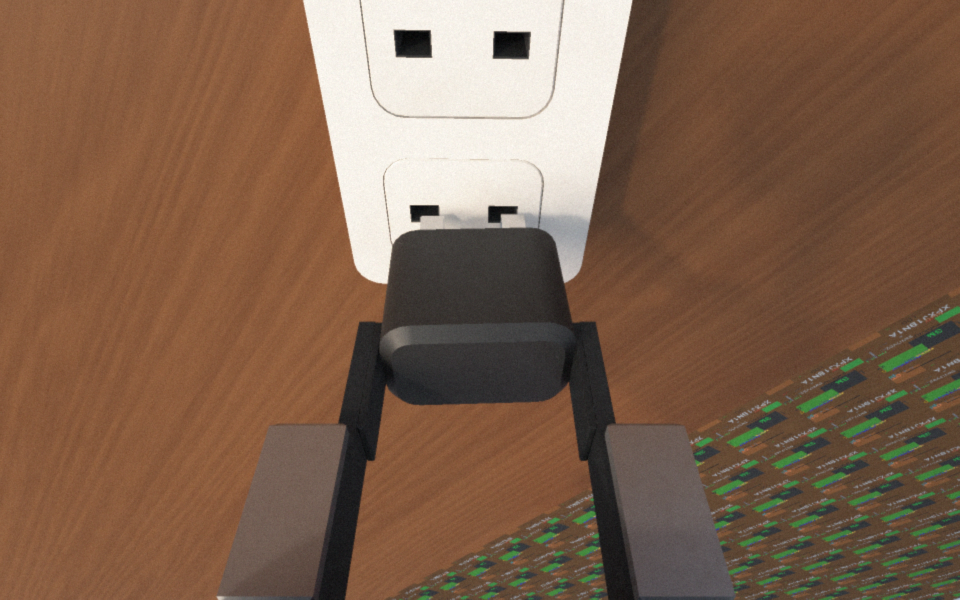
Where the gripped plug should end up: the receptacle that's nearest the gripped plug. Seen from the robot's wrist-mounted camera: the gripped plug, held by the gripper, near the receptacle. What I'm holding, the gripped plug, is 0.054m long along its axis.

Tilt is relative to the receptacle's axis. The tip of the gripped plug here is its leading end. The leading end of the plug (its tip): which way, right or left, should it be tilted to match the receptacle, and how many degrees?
Right, 1.9°

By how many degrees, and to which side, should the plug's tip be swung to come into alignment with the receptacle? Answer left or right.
1.9 degrees, right

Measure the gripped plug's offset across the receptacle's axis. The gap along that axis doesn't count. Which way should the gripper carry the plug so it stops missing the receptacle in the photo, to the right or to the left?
It should carry it to the left.

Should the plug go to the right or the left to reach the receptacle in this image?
The left
